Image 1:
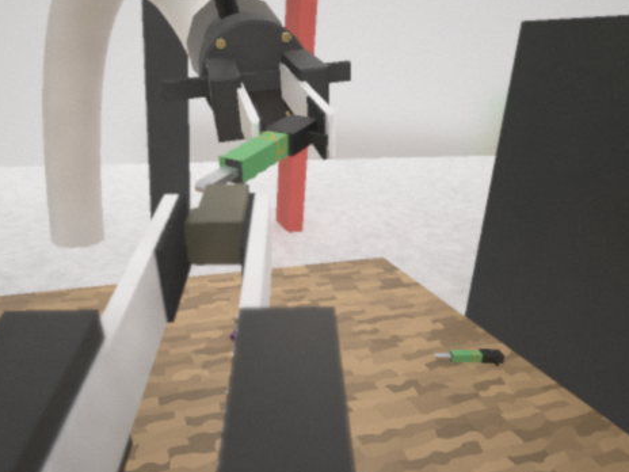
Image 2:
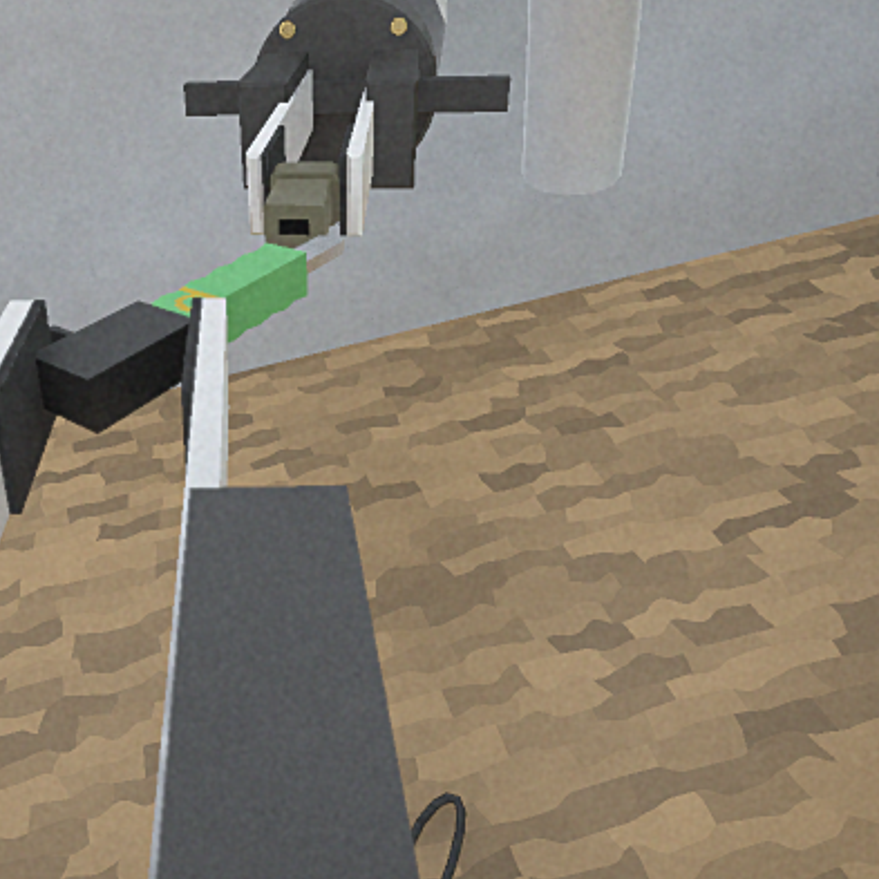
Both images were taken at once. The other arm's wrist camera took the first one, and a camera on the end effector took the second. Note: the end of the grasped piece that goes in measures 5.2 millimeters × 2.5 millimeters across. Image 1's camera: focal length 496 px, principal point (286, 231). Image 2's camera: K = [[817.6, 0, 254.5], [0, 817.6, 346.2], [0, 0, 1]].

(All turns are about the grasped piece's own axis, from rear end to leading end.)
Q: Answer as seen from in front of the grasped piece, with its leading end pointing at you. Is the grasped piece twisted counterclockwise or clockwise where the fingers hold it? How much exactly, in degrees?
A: clockwise, 4°

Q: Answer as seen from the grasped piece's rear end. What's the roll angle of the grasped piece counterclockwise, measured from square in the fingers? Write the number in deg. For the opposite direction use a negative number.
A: +4
